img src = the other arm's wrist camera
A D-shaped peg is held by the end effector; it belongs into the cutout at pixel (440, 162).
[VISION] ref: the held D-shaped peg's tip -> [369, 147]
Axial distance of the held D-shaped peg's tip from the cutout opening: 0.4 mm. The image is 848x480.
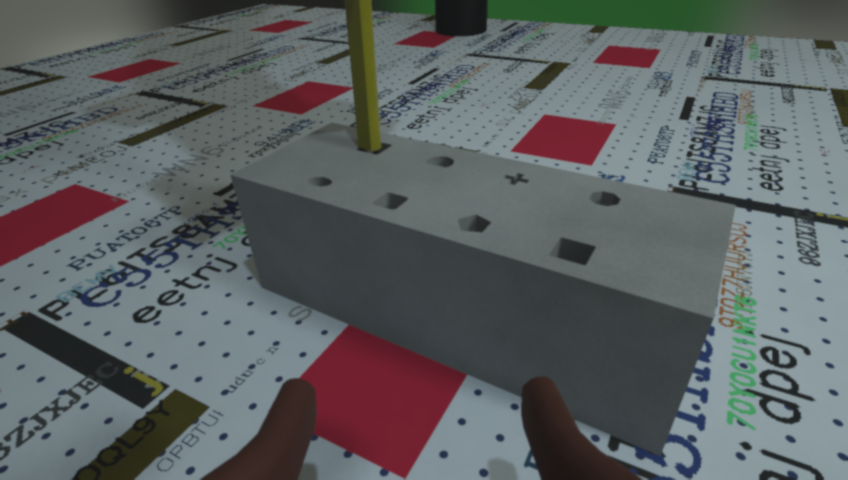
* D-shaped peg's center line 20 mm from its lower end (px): [364, 88]
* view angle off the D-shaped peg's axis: 71°
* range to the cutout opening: 16.9 cm
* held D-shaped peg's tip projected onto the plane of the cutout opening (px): [369, 148]

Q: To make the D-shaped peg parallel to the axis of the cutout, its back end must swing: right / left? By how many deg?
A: 1° left

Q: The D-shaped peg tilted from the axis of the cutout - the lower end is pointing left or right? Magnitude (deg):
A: 1° left

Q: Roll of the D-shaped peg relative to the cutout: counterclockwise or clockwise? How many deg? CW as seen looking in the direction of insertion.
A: 11° clockwise

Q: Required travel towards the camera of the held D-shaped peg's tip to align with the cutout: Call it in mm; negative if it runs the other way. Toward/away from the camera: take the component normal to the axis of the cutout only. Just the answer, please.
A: 14.3

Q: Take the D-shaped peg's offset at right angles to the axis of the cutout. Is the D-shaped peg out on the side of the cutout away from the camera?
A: Yes

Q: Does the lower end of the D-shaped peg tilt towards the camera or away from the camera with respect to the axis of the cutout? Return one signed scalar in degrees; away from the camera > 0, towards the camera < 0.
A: -4

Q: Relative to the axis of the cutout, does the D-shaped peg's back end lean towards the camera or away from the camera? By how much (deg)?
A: 4° away

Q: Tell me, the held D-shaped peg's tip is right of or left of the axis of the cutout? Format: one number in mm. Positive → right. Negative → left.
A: -23.5
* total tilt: 4°
